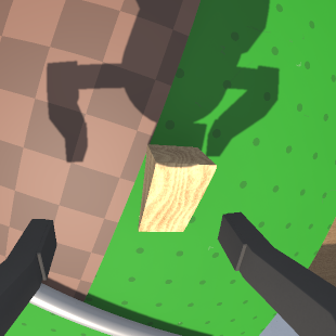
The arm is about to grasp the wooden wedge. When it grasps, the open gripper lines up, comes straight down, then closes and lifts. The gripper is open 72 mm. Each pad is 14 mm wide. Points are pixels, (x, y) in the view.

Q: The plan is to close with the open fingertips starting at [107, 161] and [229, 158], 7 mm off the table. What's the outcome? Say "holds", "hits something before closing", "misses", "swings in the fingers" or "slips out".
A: holds
